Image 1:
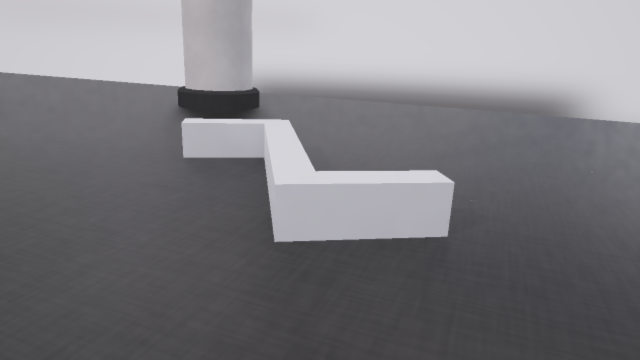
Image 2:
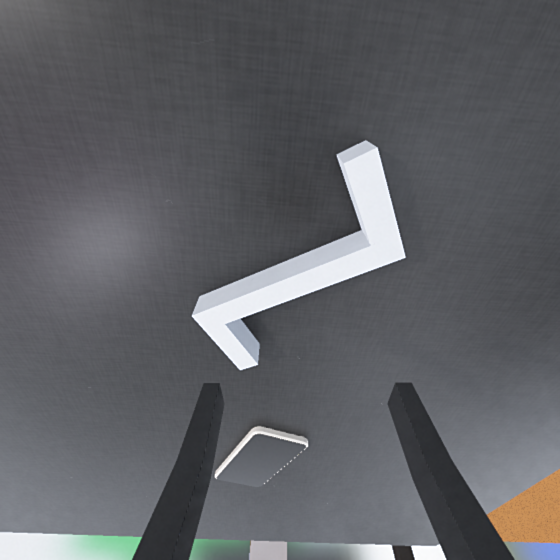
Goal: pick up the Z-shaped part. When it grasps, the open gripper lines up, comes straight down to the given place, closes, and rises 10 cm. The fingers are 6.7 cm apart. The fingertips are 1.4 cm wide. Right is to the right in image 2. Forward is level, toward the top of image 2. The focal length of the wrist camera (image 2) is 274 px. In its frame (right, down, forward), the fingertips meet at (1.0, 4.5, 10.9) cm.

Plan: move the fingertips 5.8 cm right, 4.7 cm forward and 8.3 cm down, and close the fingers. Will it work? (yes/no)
yes
